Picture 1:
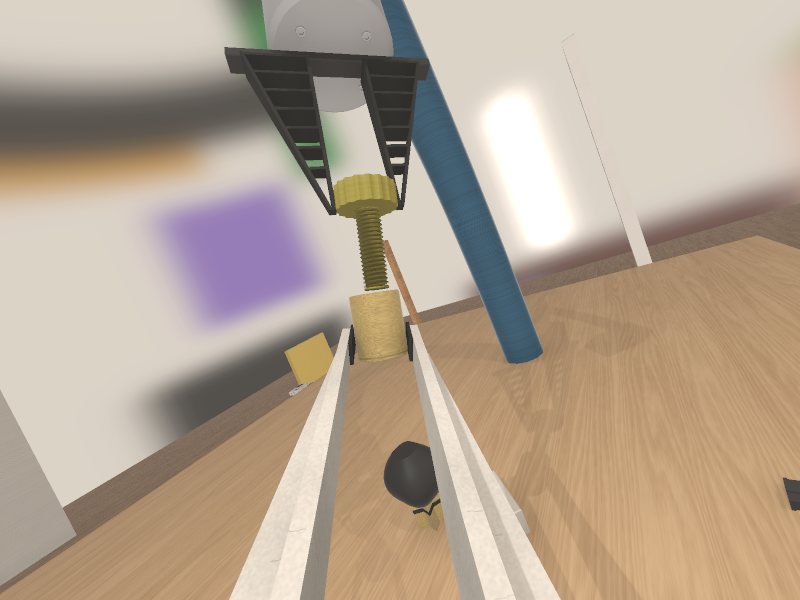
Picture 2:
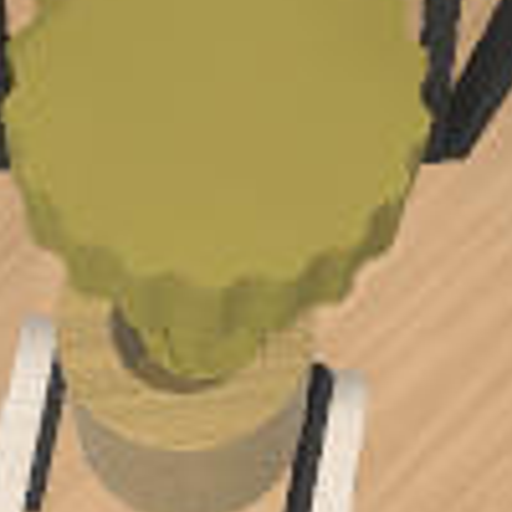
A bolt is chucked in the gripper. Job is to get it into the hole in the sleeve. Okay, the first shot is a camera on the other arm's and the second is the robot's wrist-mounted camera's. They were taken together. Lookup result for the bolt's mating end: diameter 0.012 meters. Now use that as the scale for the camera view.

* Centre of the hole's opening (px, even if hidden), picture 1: (373, 293)
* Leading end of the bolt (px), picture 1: (376, 289)
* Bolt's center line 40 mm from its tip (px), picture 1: (366, 204)
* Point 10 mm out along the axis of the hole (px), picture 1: (370, 271)
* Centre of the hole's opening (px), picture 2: (185, 320)
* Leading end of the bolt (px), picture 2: (203, 317)
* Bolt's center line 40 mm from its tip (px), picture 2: (216, 134)
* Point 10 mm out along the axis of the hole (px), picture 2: (183, 283)
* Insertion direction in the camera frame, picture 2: [-0.06, 0.45, 0.89]
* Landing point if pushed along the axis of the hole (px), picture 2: (203, 322)
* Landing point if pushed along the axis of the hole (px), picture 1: (377, 292)

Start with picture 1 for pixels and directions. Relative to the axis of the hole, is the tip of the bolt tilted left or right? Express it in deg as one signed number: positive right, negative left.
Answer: -2

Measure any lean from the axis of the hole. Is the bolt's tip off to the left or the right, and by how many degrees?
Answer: The left, 2°

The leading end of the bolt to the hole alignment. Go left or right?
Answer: Left

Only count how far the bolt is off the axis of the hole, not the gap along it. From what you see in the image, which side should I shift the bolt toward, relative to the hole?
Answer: The left

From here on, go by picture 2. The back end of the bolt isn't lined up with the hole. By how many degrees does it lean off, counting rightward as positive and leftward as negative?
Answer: +2°

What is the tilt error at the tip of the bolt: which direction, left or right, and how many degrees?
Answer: Left, 2°

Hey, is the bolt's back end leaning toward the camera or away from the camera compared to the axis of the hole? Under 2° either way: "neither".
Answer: neither
